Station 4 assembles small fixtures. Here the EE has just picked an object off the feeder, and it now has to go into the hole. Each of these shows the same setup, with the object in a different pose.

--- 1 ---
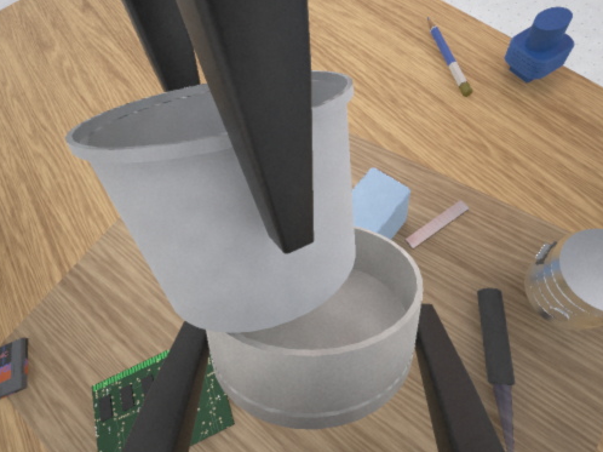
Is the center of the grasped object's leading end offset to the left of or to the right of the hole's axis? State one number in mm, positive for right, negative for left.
-12.8
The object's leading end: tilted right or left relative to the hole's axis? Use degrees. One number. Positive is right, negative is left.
9
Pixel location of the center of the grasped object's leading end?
(263, 258)
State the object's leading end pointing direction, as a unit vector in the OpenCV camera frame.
[0.13, 0.86, 0.49]

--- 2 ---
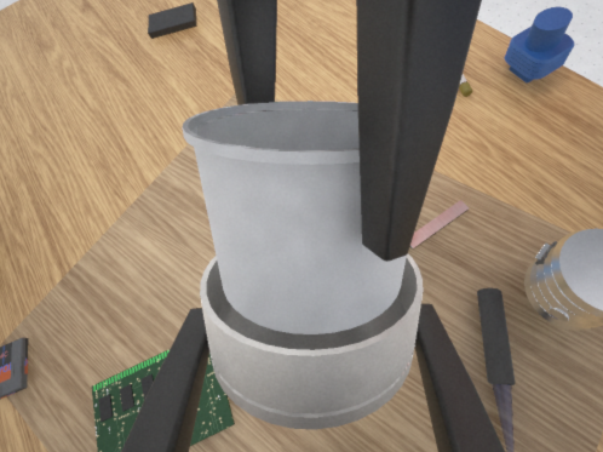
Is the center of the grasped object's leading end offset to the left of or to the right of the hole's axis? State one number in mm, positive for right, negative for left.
0.0
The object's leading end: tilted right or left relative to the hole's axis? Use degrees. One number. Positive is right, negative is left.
0
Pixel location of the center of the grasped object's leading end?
(312, 269)
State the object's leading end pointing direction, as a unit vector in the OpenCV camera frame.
[-0.01, 0.91, 0.42]

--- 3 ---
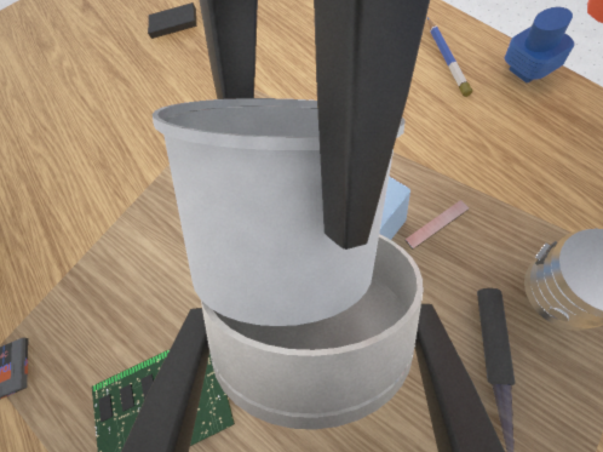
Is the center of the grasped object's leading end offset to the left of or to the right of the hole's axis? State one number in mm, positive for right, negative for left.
-7.5
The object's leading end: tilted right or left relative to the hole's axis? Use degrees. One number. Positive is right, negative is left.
-2
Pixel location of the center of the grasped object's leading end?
(284, 264)
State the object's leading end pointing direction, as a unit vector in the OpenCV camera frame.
[-0.04, 0.92, 0.40]

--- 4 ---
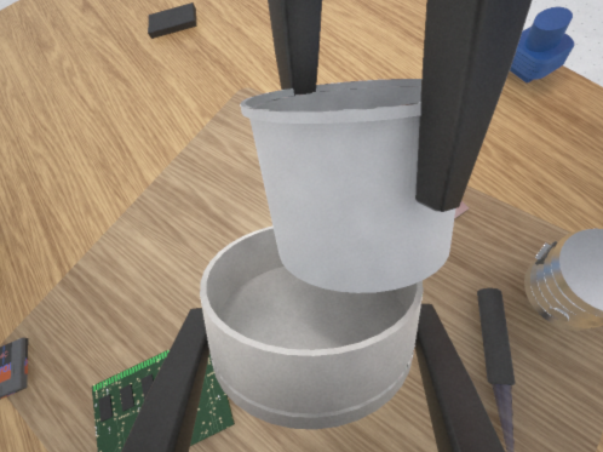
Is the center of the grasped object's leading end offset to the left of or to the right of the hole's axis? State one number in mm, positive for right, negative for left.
13.5
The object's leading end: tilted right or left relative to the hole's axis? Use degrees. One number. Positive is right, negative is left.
5
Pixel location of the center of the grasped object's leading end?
(362, 240)
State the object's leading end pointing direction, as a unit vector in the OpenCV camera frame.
[0.08, 0.91, 0.41]

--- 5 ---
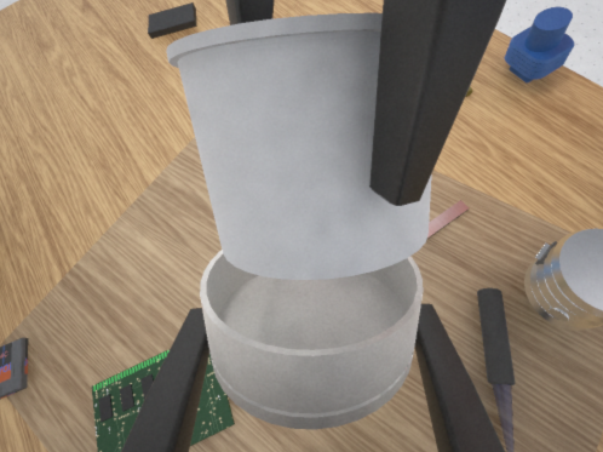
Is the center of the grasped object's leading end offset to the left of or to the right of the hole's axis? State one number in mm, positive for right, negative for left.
3.1
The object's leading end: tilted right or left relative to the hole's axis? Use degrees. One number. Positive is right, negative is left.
5
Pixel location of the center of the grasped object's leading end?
(324, 231)
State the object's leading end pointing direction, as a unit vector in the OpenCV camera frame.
[0.08, 0.95, 0.29]

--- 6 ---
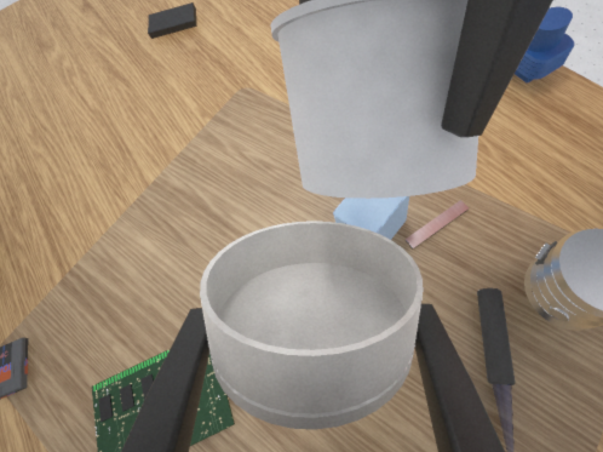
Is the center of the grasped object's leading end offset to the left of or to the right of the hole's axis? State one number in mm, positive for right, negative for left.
19.1
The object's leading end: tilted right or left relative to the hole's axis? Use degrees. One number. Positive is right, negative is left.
7
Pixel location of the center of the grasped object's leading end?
(385, 176)
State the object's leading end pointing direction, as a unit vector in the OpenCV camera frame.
[0.09, 0.96, 0.28]
